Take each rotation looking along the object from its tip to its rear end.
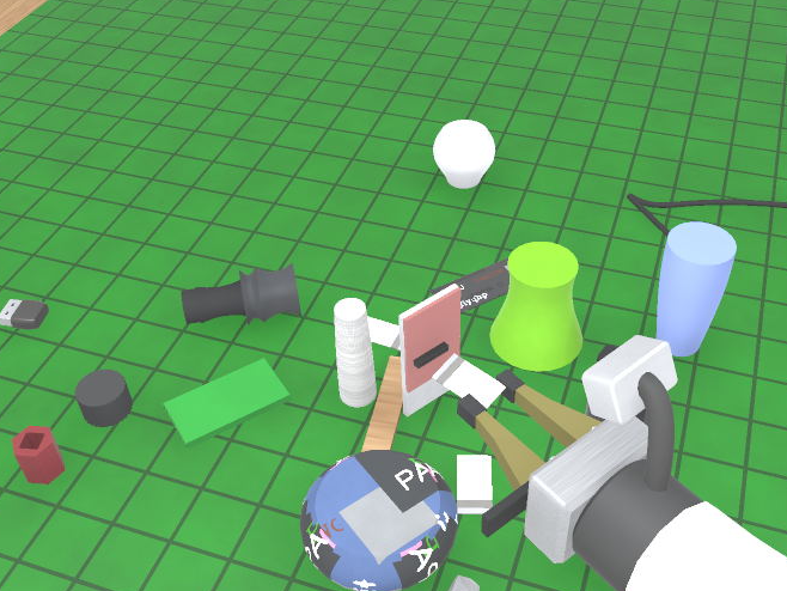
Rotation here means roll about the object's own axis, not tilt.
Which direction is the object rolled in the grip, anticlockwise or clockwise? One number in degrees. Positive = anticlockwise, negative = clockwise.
-14.9
